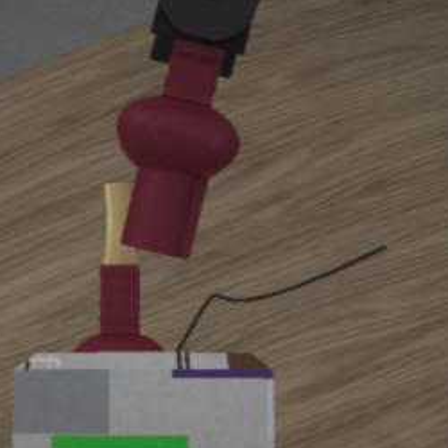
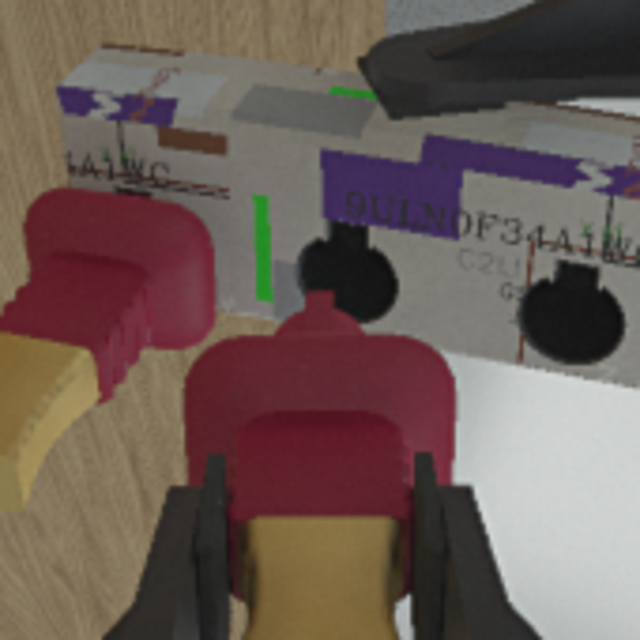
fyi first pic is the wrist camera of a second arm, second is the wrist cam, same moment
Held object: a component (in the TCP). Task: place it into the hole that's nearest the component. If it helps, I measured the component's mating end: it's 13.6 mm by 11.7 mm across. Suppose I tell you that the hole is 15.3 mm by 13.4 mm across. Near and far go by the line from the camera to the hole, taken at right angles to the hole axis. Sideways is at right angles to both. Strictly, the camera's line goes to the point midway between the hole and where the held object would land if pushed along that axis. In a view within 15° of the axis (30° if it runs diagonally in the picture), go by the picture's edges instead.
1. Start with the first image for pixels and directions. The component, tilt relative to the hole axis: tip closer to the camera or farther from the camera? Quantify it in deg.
farther, 18°
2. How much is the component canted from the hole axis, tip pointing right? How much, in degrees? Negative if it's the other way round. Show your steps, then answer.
Tip at [149, 250]
30 mm back along its center line: [185, 102]
If it were straight, that would be at [149, 114]
The difference has a component of 34.0 px right
At about 5.05 px/mm, that's 34.0 / 5.05 = 6.7 mm
Its tail end leans asin(6.7 / 30) = 13° that way, so its tip points left
Answer: -13
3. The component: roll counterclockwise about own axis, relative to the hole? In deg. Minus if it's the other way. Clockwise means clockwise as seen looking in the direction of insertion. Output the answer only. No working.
2
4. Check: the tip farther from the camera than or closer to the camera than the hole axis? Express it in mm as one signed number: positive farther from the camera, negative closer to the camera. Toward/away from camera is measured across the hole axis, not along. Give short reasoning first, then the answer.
The first image: tip at [149, 250], hole at [114, 380]
The second image: tip at [319, 351], hole at [346, 280]
Let g be the gap along the axis, d the offset away from the first image's camera, and s the offset to the right in the first image
s ≈ 6.7 mm
In the first image it looks 25.0 mm out along the axis: 1.0 g - 0.09 d = 25.0
In the second image it looks 1.2 mm across the axis (right is positive): -0.92 d - 0.4 s = 1.2
Solving: g = 24.6 mm, d = -4.2 mm
Answer: -4.2
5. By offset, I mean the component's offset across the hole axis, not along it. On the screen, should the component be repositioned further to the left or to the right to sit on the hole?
It should be repositioned further to the left.
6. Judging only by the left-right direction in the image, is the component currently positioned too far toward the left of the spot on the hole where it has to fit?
No
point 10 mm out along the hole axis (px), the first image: [114, 329]
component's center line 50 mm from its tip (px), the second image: [320, 590]
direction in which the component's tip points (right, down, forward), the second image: [-0.01, -0.47, 0.88]
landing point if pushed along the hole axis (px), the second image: [376, 243]
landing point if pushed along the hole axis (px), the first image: [149, 378]
